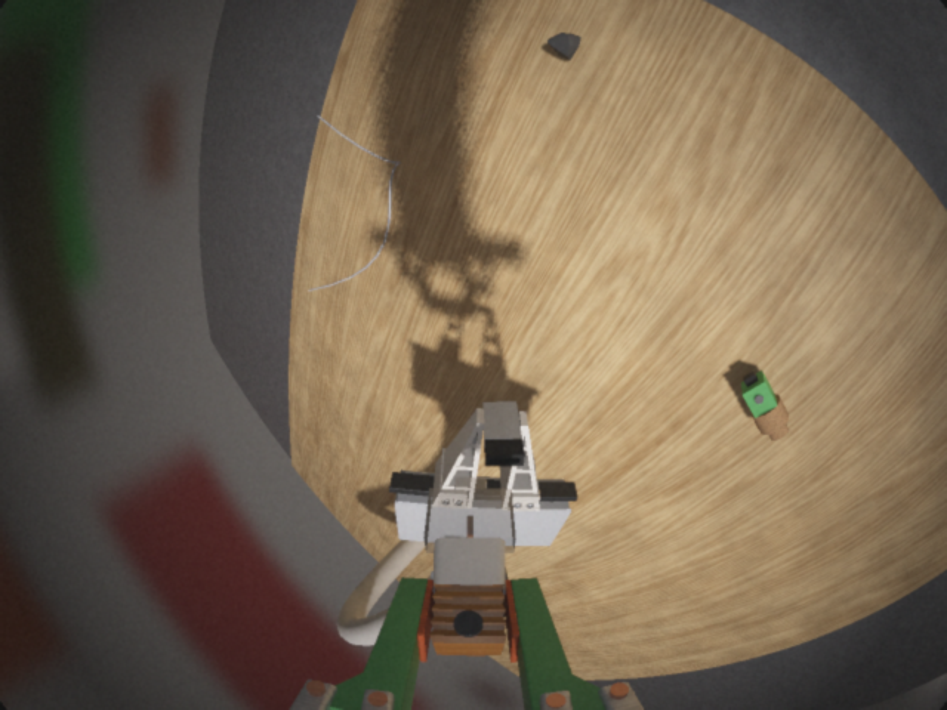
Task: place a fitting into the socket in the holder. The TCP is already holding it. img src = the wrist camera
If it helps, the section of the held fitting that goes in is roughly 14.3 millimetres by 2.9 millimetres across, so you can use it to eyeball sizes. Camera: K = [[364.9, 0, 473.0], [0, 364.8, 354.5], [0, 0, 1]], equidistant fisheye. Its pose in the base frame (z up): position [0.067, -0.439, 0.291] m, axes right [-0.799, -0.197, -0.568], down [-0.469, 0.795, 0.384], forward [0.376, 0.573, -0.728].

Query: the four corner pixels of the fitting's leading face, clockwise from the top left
x=455, y=476, x=485, y=476, x=485, y=480, x=455, y=480

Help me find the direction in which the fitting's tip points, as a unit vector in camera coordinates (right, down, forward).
[0.00, -0.48, 0.88]

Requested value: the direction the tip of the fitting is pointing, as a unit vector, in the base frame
[0.55, 0.12, -0.83]

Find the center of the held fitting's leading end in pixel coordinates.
x=470, y=478

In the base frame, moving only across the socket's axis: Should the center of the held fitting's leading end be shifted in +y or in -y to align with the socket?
-y

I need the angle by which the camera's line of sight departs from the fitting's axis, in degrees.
48°

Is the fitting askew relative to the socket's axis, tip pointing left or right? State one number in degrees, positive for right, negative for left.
0

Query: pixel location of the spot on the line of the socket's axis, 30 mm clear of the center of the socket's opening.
x=509, y=509

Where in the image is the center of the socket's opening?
x=504, y=460

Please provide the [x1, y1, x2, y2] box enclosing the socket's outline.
[489, 458, 520, 463]

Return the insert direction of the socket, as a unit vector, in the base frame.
[0.55, 0.14, -0.82]

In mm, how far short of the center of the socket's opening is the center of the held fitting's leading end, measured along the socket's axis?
12 mm

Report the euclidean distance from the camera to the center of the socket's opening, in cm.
17.8 cm

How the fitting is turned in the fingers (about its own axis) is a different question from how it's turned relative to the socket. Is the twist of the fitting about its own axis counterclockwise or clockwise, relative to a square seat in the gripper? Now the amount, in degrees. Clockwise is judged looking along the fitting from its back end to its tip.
0°

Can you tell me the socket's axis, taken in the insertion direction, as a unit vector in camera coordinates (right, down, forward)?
[0.00, -0.46, 0.89]
